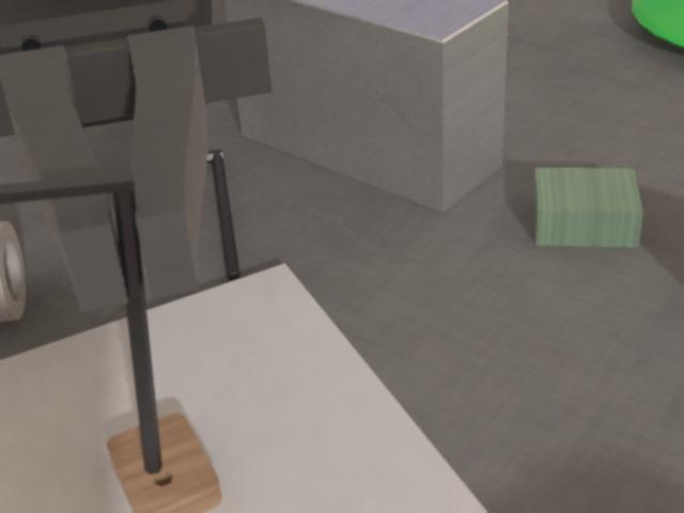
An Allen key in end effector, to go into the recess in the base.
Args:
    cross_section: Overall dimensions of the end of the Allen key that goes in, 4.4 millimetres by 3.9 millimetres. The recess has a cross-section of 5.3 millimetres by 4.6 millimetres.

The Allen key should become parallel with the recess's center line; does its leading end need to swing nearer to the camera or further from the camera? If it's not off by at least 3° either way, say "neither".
neither
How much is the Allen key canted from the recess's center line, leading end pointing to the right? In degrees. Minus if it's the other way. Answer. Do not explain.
-5
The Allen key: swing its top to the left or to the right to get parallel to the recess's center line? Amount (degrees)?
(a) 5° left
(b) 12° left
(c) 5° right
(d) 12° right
a
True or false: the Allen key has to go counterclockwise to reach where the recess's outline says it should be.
True.
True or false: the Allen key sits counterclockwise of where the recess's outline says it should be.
False.
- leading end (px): [153, 469]
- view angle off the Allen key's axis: 46°
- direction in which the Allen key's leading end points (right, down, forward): [-0.02, 0.84, 0.55]
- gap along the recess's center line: 3.8 mm
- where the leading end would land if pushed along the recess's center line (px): [156, 480]
